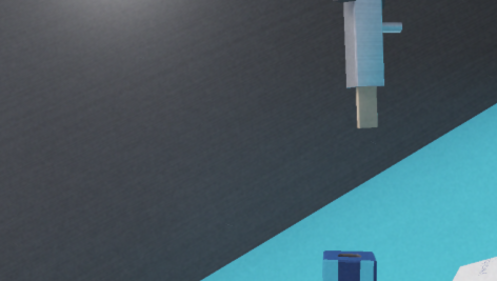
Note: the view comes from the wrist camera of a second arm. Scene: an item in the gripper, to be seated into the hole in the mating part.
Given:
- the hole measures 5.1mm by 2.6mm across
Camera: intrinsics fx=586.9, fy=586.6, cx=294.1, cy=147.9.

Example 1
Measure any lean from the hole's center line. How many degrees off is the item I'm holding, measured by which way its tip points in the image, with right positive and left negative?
3°
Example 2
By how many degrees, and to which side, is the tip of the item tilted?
3° to the right
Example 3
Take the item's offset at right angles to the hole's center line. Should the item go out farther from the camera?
Yes
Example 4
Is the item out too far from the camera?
No
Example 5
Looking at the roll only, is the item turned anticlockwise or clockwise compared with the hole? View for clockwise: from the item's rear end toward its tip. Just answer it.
anticlockwise
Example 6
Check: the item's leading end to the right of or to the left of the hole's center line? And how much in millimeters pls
right, 3.4 mm
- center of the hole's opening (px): [349, 255]
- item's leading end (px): [366, 127]
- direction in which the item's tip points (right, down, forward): [0.04, 1.00, 0.06]
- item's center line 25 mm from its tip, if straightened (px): [369, 13]
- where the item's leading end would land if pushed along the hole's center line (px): [363, 260]
